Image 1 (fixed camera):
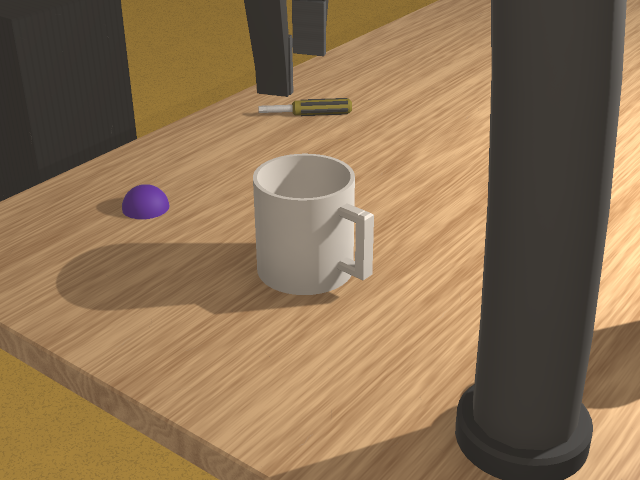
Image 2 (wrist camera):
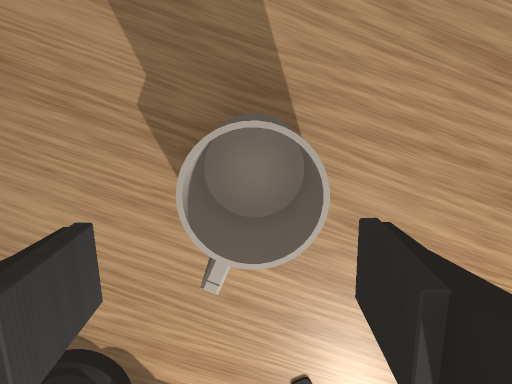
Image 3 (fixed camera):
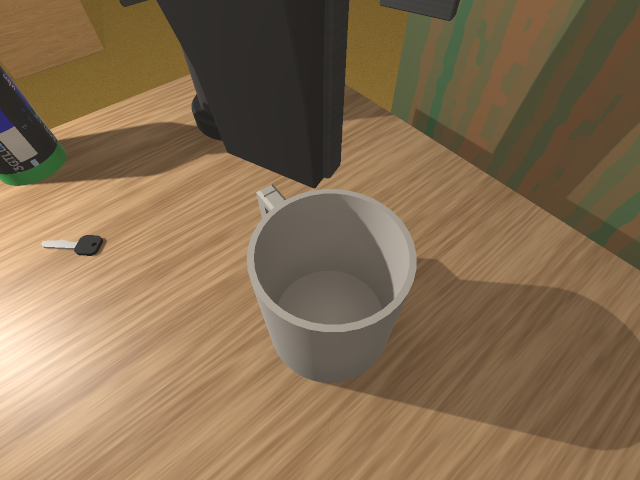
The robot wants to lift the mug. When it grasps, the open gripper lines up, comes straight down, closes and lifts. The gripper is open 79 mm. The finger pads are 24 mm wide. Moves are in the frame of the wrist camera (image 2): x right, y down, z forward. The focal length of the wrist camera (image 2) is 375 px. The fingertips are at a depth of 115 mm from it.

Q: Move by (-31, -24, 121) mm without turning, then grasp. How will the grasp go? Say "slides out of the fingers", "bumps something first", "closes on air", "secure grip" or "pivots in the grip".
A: secure grip
